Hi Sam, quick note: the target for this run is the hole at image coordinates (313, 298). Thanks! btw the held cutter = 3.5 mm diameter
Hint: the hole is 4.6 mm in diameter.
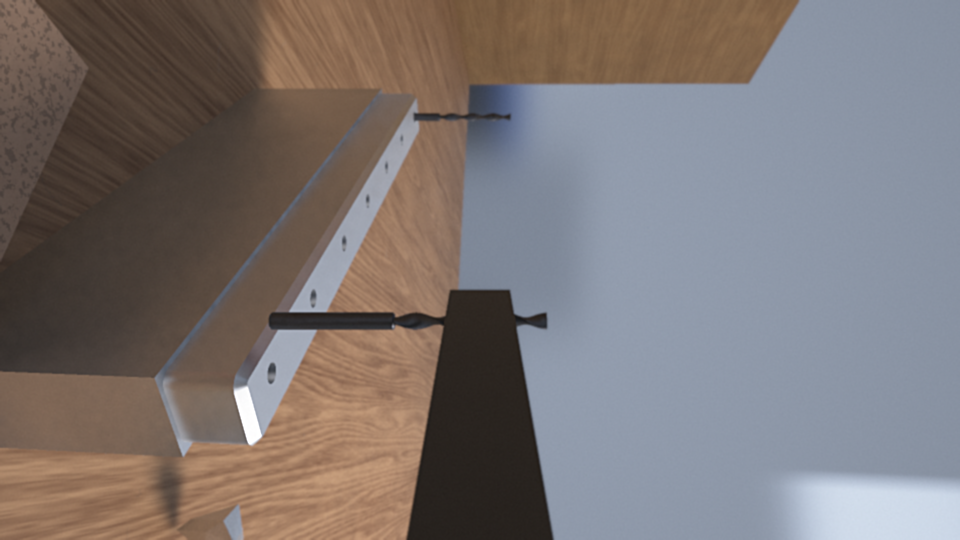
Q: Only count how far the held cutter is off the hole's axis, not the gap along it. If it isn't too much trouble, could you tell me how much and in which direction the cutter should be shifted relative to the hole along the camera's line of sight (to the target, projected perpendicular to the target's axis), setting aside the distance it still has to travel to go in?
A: 30.2 mm away from the camera
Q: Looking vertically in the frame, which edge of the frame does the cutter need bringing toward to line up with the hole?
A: The top edge
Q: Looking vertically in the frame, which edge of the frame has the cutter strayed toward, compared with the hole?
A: The bottom edge
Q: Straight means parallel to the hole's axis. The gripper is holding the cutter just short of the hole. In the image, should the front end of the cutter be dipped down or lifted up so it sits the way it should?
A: up
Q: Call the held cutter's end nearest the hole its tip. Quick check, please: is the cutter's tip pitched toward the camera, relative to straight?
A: Yes
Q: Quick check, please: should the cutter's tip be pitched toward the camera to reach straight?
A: No
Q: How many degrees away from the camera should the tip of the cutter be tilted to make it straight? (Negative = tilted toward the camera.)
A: 5°
